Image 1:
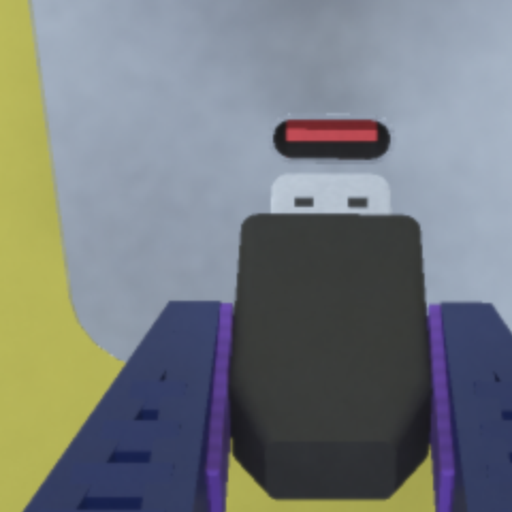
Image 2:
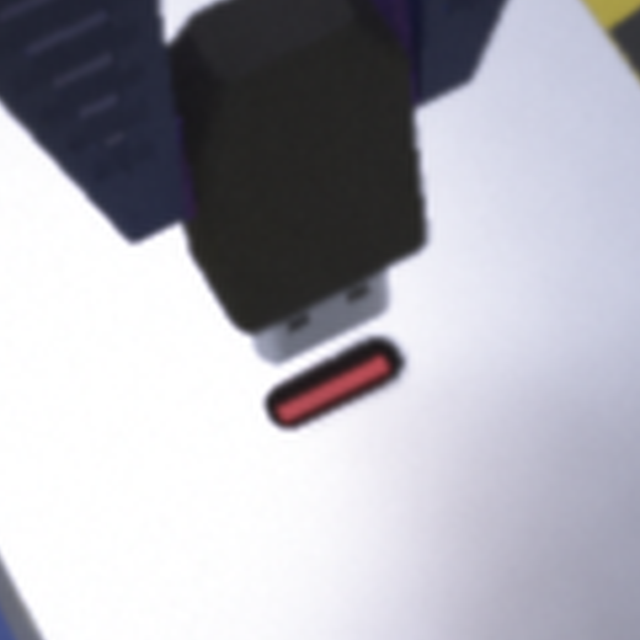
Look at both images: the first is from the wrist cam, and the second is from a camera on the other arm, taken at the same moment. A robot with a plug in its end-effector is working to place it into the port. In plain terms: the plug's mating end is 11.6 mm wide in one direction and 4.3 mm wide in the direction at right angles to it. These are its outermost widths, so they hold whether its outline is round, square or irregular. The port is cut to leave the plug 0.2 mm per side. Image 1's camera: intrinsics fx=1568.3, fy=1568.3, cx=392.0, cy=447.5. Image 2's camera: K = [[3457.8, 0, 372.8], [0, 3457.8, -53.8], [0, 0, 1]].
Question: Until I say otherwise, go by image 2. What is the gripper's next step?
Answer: It's lined up and straight, so slide it straight in.
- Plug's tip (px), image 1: (331, 191)
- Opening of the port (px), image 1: (331, 139)
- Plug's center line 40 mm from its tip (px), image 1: (330, 466)
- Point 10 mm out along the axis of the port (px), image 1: (331, 192)
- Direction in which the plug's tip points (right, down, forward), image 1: [-0.03, -0.67, 0.74]
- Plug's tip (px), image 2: (321, 322)
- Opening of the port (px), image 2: (332, 383)
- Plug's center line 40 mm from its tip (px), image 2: (270, 23)
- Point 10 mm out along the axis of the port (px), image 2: (321, 320)
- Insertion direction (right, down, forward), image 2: [0.07, 0.59, 0.81]
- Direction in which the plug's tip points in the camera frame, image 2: [0.07, 0.59, 0.81]
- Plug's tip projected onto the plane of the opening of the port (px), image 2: (332, 384)
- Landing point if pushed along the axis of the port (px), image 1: (331, 139)
